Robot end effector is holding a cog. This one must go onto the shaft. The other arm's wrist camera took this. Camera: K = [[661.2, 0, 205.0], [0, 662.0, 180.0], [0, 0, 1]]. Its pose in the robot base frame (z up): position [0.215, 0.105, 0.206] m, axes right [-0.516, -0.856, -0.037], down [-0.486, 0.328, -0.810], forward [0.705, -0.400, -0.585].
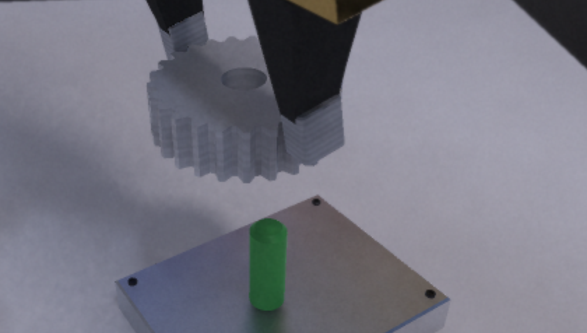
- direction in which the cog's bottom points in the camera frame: [0.04, 0.79, 0.61]
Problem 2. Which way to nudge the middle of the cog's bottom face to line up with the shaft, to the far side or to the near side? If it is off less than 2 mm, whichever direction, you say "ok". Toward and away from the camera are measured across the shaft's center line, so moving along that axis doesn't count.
far side
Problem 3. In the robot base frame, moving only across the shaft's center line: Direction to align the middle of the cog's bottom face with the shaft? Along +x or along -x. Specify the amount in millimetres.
-x, 2.7 mm
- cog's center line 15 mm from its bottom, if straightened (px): (244, 83)
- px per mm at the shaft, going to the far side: 1.8
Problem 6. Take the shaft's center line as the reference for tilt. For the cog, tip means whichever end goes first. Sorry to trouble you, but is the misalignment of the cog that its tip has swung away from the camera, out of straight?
Yes
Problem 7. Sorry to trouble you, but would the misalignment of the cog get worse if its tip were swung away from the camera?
Yes
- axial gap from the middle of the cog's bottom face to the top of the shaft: 42.9 mm
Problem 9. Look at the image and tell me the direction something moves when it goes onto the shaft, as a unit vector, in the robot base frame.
[0.00, 0.00, -1.00]
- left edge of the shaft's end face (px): (254, 226)
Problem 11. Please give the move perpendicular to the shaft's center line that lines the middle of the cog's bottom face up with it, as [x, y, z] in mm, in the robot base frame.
[-2.7, -8.3, 0.0]
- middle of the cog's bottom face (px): (244, 126)
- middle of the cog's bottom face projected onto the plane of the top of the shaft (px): (244, 231)
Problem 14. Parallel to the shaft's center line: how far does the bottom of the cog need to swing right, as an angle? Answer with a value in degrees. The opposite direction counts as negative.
0
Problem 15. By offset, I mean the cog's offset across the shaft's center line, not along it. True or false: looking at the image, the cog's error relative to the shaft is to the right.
False
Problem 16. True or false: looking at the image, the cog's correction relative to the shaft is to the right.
True
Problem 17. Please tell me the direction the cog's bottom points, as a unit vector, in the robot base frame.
[0.02, -0.02, -1.00]
